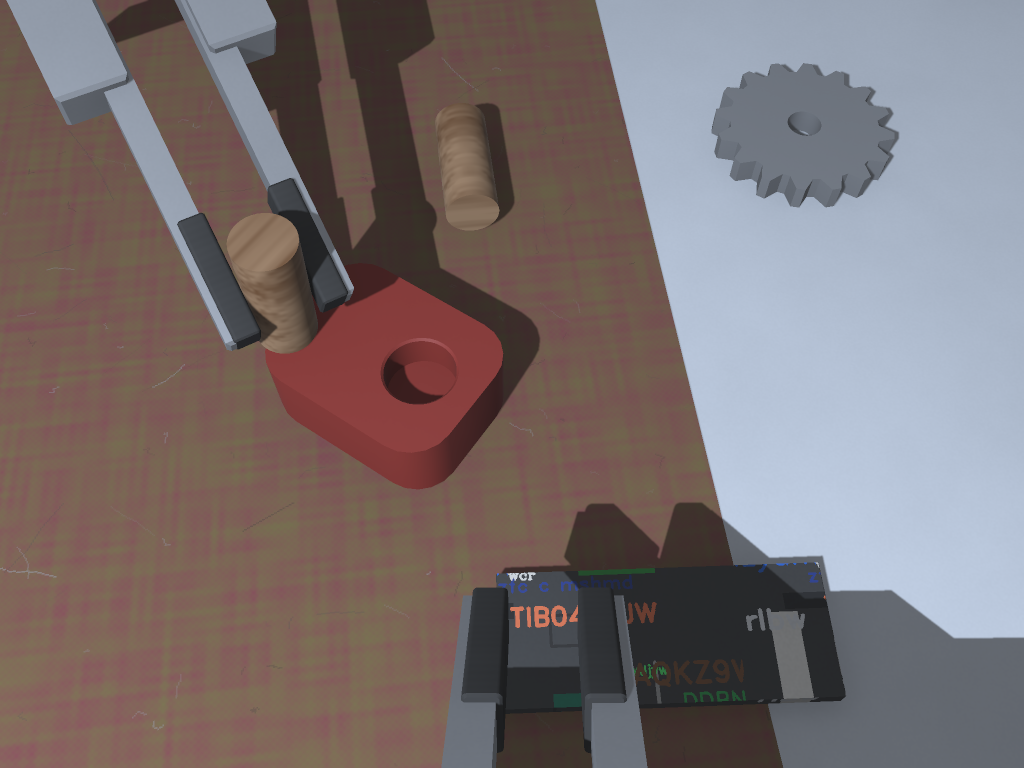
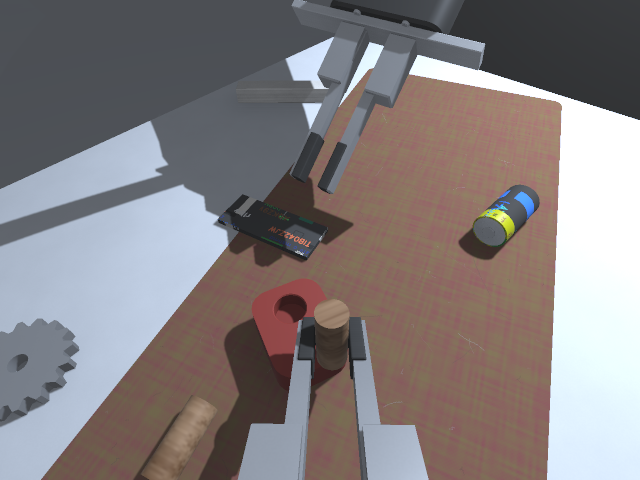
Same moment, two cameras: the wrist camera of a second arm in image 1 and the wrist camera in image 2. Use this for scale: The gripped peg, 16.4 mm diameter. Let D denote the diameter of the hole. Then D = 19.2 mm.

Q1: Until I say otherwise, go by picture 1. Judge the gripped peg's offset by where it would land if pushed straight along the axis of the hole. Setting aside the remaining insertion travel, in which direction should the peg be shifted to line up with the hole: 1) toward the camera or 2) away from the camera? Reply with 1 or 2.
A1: 1

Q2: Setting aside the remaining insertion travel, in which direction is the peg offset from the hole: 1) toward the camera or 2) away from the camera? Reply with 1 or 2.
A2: 2

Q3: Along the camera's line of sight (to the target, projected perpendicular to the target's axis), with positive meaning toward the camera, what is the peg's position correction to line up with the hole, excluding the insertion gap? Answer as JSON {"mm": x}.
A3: {"mm": 22.8}

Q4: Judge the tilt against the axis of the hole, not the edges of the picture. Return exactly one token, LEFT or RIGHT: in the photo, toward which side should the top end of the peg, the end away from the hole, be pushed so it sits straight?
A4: LEFT

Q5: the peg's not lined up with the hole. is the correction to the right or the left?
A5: to the right

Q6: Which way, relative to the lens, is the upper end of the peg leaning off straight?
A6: Toward the lens

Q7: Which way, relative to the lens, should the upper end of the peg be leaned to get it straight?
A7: Away from the lens
